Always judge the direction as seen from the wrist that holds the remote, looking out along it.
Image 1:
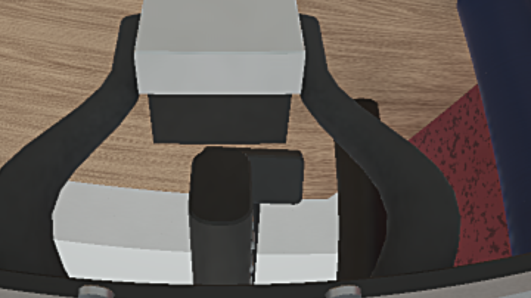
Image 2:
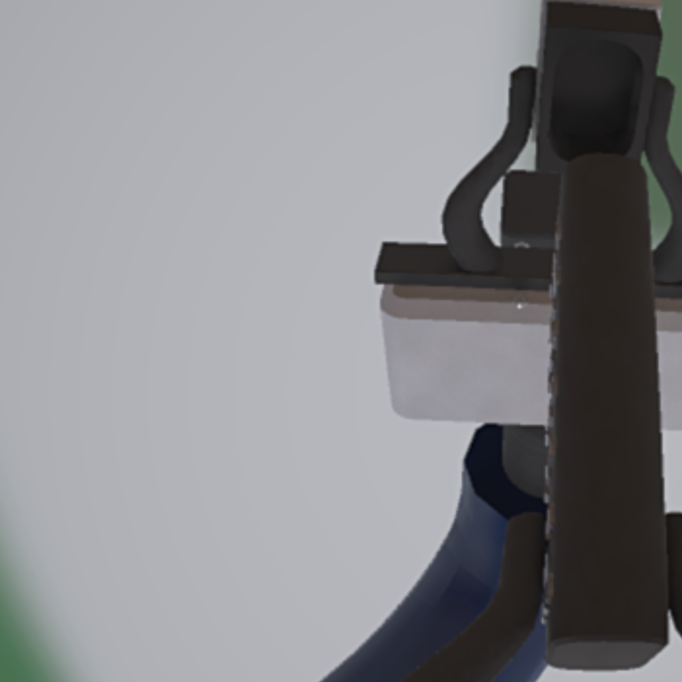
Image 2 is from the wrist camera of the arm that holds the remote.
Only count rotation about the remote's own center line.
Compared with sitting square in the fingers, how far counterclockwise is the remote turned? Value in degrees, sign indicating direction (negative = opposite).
-7
